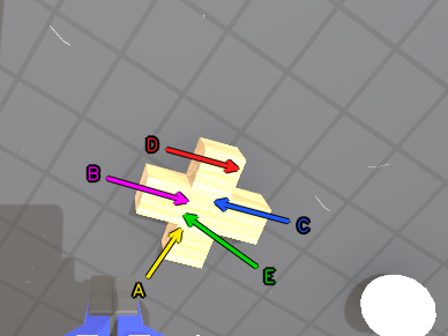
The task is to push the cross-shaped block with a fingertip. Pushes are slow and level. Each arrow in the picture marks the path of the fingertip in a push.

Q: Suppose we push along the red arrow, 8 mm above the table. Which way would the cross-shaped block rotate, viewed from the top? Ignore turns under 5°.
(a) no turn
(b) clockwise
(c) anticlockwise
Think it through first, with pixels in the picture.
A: The push goes from (167, 149) to (236, 168).
In the picture, it goes mostly right.
The center of mass is at (200, 203).
The push's line passes above the center of mass.
Pushing right, above the center of mass, turns it clockwise.
Answer: b
